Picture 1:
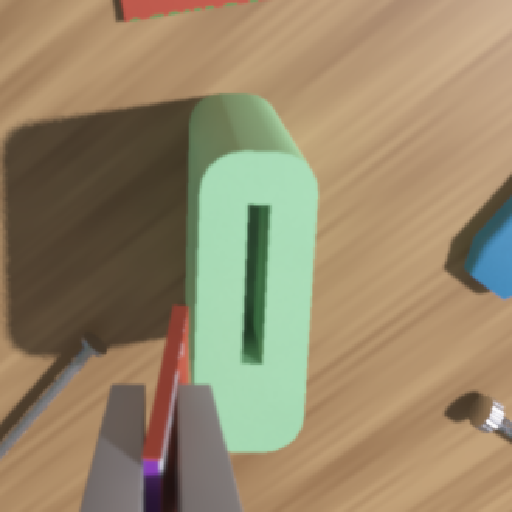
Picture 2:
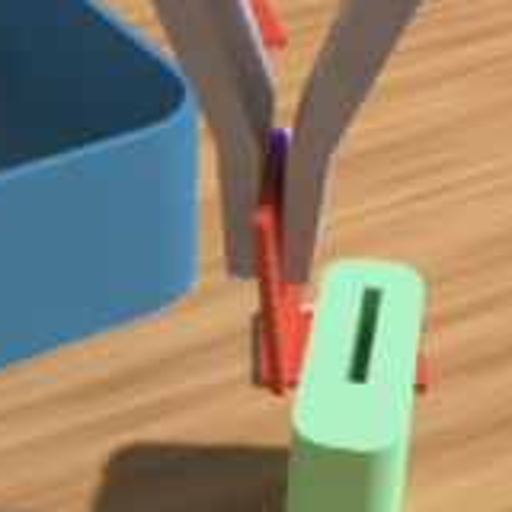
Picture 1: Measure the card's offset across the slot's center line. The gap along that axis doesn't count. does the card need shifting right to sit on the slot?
yes
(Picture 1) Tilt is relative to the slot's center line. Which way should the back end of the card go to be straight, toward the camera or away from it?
Toward the camera, by 3°.
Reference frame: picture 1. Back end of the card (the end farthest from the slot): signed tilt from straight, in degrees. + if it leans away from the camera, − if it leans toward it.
3°
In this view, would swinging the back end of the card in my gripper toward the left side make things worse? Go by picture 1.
Yes
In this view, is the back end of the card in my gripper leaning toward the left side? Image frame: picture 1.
Yes
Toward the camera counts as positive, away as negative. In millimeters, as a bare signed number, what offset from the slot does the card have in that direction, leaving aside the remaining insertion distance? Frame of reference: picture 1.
-10.2
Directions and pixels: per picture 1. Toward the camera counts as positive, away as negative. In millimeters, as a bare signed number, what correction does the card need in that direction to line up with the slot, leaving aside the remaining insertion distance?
10.2
